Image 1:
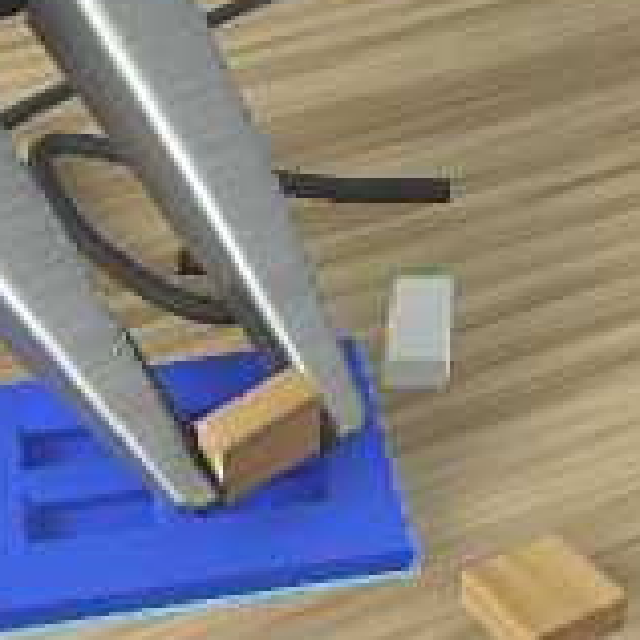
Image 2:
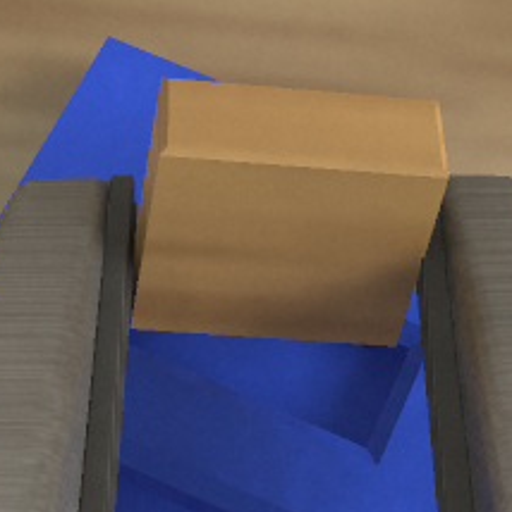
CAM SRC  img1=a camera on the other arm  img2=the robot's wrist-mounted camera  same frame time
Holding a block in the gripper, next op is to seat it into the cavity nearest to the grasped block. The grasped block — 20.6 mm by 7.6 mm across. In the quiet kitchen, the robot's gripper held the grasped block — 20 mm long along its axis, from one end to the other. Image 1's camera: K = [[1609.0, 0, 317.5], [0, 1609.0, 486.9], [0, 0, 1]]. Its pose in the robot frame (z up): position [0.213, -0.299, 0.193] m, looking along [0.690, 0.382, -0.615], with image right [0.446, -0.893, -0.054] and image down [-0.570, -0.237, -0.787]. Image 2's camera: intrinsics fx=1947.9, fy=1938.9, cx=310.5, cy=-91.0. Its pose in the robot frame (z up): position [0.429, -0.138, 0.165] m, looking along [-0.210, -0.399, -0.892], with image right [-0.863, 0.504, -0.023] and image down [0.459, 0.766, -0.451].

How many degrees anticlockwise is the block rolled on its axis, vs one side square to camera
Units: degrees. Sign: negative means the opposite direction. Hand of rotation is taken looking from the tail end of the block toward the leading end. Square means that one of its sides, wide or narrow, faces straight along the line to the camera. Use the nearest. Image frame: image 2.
12
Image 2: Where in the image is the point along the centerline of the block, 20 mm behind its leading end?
(303, 127)
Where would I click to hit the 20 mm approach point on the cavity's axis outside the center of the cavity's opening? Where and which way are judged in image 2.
(271, 220)
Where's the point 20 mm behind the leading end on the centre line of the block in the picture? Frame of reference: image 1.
(258, 408)
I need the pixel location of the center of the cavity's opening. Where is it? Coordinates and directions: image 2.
(262, 335)
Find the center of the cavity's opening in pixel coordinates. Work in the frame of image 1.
(261, 485)
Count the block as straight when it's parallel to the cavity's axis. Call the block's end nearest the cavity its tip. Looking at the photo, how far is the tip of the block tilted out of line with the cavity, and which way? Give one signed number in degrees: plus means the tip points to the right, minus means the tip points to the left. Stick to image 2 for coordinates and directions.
-6°
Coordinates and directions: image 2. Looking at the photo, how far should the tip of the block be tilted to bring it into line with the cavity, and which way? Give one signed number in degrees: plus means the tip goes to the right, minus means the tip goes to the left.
6°
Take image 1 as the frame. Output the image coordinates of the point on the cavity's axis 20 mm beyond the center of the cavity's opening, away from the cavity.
(256, 409)
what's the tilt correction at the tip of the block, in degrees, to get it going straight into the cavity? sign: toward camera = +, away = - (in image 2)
-14°
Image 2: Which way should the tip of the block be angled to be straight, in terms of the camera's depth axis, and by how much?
Away from the camera, 14°
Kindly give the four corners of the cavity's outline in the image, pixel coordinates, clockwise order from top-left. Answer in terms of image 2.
(164, 235), (411, 340), (367, 440), (113, 329)
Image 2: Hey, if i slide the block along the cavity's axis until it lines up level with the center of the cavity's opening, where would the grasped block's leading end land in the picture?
(259, 334)
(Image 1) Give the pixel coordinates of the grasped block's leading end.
(261, 462)
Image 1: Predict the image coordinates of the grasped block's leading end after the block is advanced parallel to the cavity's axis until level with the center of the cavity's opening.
(263, 484)
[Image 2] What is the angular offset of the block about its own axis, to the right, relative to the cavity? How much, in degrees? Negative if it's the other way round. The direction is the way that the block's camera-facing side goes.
25
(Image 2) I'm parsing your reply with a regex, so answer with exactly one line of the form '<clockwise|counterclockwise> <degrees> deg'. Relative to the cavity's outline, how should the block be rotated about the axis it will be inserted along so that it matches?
clockwise 25 deg
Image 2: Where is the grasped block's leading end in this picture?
(262, 302)
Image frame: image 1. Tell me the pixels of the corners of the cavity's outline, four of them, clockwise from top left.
(199, 475), (316, 458), (324, 494), (205, 512)
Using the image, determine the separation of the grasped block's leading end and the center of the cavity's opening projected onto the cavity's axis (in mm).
6.1 mm
